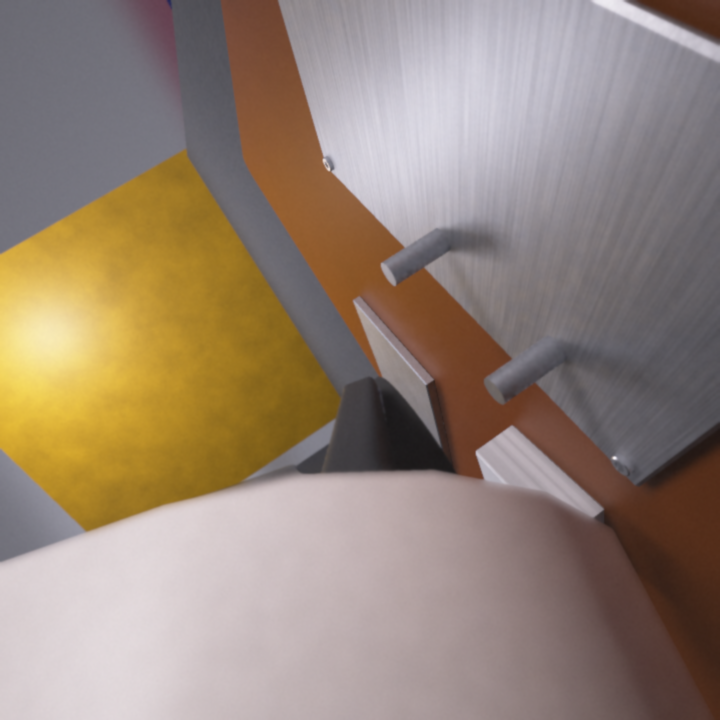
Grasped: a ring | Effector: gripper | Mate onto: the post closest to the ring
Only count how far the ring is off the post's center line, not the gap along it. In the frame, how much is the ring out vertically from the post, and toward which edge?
1.0 mm, toward the top edge

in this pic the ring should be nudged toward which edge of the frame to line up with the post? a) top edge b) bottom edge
b

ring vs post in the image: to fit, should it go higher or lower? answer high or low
low
